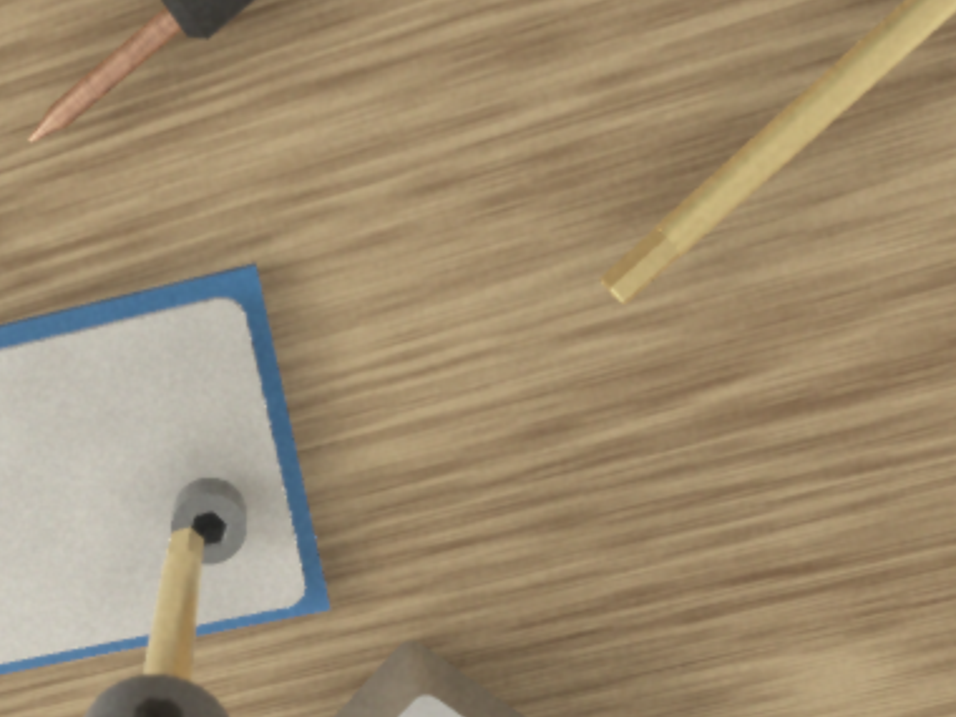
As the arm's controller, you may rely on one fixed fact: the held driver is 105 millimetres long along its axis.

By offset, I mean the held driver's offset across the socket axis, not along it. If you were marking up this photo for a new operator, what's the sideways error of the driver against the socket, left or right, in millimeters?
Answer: Left, 3.2 mm
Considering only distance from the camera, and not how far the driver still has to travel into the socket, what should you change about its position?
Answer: Move it farther from the camera
